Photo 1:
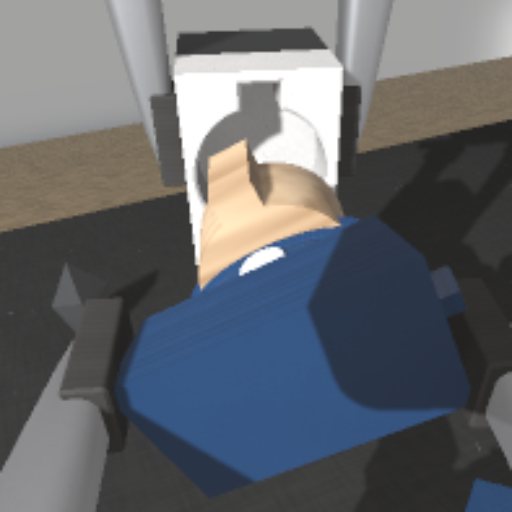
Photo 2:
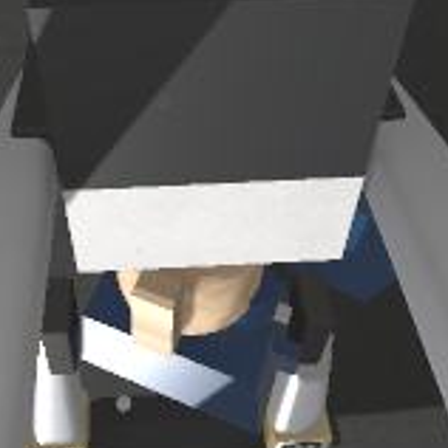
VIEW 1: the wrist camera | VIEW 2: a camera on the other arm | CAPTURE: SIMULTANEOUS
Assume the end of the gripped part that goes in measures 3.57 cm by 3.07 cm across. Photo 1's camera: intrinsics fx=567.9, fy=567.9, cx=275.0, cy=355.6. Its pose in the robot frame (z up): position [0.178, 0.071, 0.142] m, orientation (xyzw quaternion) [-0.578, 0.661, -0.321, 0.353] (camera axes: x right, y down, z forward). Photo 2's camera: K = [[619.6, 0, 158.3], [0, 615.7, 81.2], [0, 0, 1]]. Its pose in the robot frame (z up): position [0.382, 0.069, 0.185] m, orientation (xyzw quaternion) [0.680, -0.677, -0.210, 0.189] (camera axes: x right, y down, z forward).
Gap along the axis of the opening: 20.7 mm
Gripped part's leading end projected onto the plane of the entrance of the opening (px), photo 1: [263, 188]
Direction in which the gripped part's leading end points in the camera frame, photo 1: [-0.08, -0.66, 0.75]
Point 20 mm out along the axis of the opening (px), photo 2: [194, 220]
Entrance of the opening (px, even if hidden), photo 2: [195, 147]
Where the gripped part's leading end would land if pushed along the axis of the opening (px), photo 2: [193, 134]
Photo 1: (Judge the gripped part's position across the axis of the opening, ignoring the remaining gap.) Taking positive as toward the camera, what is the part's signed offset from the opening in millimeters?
-3.0 mm
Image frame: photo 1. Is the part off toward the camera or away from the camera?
away from the camera
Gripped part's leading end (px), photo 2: [192, 210]
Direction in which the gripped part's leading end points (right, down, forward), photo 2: [0.01, -0.75, -0.66]
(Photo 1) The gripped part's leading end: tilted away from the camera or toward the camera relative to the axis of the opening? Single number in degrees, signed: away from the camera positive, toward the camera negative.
-1.1
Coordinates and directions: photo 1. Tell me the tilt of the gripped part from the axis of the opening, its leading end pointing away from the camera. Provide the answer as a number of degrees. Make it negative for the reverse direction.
-1.1
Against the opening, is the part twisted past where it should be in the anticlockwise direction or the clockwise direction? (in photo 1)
anticlockwise
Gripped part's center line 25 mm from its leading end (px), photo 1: [282, 295]
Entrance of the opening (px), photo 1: [263, 176]
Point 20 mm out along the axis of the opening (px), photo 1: [271, 213]
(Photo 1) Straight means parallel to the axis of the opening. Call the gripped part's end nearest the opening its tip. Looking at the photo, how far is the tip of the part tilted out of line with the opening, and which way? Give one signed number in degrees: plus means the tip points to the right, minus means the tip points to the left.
2.1°
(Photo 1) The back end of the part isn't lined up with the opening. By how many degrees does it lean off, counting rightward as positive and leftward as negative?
-2.1°
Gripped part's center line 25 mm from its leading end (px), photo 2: [187, 278]
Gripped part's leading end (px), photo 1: [272, 228]
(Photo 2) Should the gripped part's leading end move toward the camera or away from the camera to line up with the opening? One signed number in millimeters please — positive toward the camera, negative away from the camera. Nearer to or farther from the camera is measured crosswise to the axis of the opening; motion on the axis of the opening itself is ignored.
3.0
